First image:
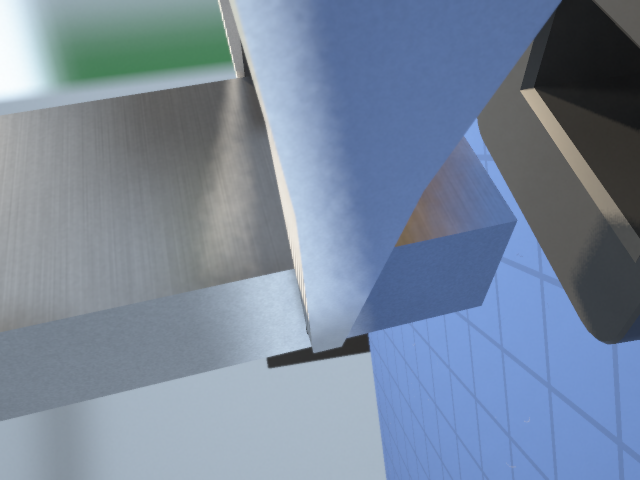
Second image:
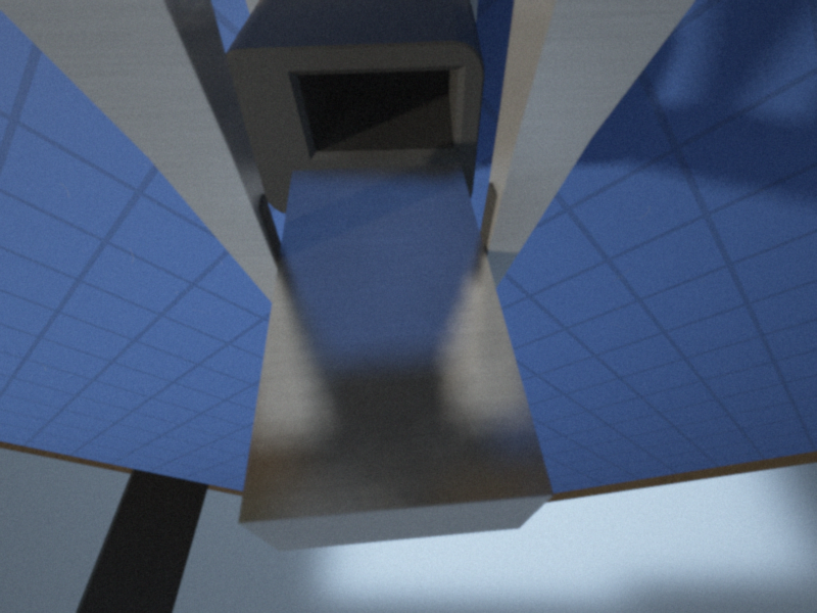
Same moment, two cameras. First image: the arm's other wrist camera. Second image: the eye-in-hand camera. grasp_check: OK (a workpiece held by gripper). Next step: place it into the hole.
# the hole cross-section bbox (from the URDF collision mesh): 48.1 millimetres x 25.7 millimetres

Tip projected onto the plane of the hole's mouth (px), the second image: [383, 152]

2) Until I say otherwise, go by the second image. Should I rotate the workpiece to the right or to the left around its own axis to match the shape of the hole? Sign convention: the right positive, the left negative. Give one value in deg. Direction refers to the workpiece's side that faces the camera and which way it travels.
-2
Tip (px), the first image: [444, 173]

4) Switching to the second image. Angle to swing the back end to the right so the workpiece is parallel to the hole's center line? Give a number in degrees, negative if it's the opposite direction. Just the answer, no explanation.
-5
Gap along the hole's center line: 26.6 mm
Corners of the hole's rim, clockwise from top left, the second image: [296, 78], [458, 72], [454, 151], [314, 155]
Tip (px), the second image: [379, 202]
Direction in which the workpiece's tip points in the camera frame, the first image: [0.97, -0.20, 0.16]

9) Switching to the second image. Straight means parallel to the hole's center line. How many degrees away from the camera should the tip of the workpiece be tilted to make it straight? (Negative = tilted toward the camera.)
-3°
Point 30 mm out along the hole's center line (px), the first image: [435, 125]
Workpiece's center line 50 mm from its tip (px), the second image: [388, 338]

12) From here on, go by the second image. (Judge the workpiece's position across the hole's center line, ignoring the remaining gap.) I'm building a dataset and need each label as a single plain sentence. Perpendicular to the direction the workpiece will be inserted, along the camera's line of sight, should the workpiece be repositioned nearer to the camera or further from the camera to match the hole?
It should be repositioned nearer to the camera.

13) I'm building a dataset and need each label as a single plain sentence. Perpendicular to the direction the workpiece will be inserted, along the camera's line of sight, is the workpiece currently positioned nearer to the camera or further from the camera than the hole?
It is positioned further from the camera.
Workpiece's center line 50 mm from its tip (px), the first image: [190, 223]
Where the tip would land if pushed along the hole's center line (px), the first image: [572, 155]
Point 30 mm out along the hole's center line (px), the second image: [374, 175]
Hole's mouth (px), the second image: [380, 117]
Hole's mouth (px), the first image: [593, 104]
